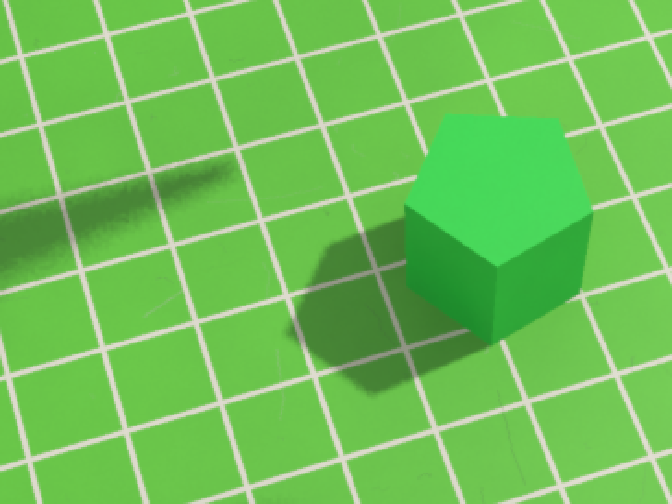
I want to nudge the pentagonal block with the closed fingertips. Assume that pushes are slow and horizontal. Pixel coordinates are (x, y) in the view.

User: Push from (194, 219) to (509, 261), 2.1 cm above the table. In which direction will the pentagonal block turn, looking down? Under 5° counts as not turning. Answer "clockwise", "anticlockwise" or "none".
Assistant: anticlockwise
